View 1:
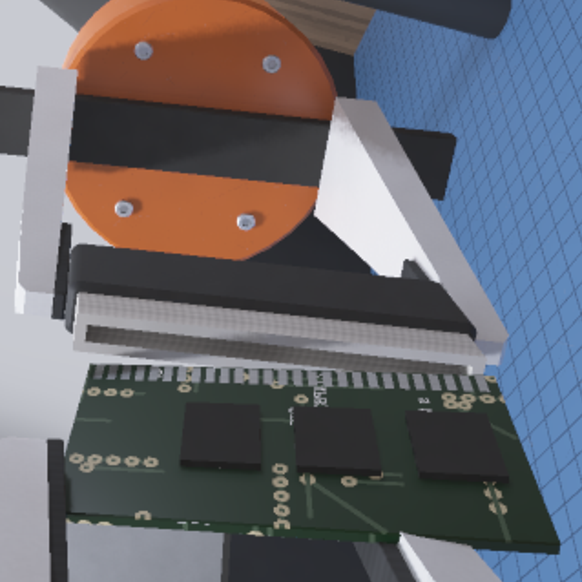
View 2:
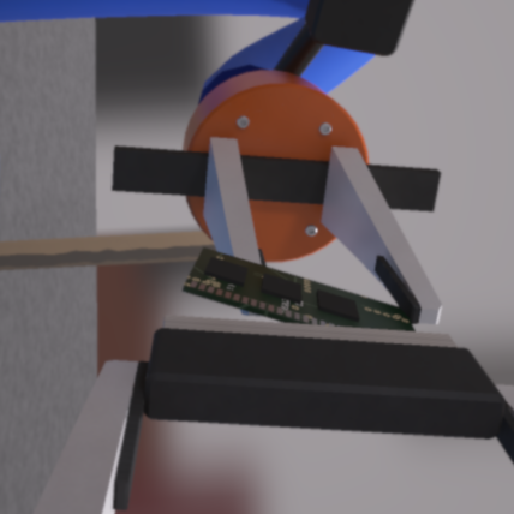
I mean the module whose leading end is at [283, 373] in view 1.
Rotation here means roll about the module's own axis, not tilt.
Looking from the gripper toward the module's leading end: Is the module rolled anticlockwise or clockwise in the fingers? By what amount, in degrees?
Anticlockwise, 11 deg

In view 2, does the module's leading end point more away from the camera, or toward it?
Toward
